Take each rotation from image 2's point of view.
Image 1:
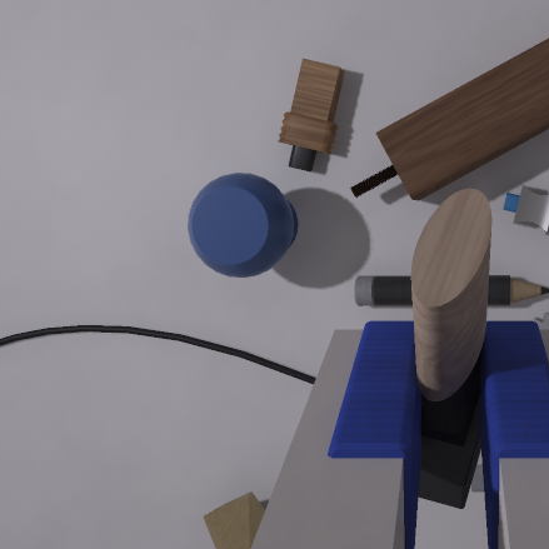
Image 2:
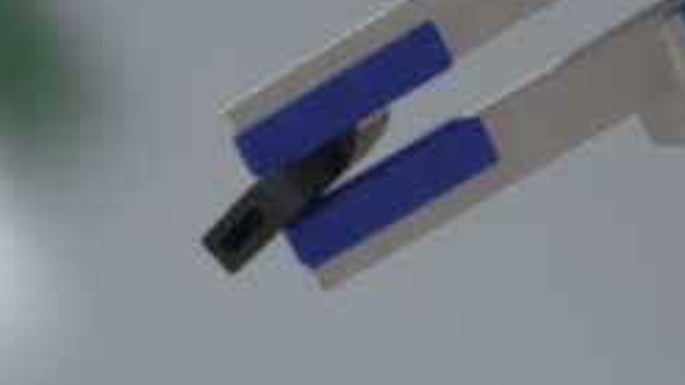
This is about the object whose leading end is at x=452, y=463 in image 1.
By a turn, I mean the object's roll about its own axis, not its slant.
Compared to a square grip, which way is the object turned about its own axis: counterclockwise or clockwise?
Counterclockwise

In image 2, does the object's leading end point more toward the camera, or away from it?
Toward

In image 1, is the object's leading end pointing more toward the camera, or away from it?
Away
